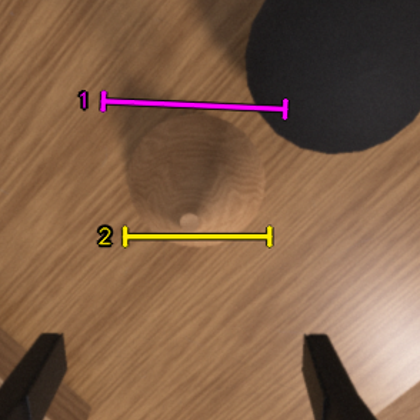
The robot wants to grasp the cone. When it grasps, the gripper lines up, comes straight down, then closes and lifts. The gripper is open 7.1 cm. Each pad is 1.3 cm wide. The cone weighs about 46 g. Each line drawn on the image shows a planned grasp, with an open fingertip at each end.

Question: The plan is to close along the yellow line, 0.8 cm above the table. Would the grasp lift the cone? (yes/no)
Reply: no
